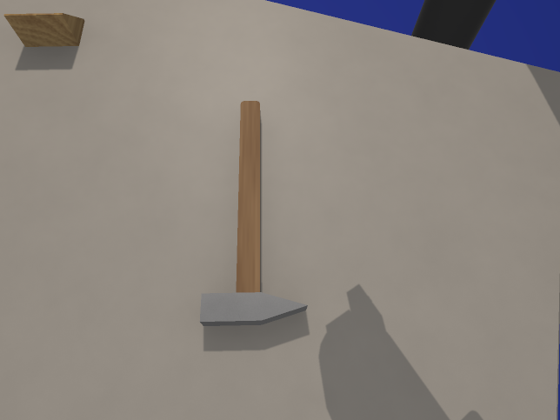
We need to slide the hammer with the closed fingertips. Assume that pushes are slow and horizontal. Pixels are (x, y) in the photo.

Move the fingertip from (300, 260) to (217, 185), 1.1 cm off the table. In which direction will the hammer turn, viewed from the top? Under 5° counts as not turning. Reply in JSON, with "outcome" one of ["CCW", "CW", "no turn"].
{"outcome": "CCW"}
